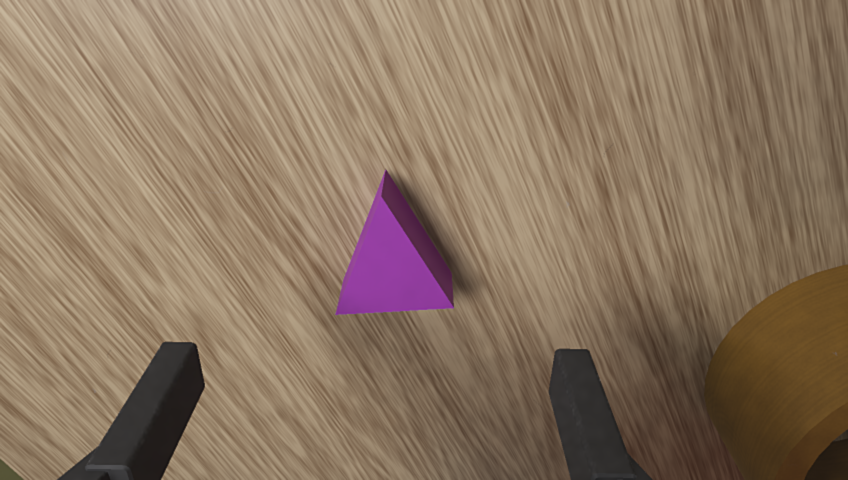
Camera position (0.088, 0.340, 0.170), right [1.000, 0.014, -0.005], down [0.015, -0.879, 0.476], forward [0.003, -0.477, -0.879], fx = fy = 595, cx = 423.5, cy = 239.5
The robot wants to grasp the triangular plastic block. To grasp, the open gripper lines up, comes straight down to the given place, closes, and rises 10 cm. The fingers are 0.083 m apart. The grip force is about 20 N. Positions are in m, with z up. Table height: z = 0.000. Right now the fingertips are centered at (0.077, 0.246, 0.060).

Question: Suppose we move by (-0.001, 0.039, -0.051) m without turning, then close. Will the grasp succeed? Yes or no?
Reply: No

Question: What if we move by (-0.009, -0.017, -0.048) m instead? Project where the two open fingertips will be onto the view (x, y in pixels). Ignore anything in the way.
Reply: (232, 306) and (490, 310)

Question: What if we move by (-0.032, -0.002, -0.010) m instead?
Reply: (90, 345) and (417, 351)

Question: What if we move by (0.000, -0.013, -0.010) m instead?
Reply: (222, 379) and (538, 384)
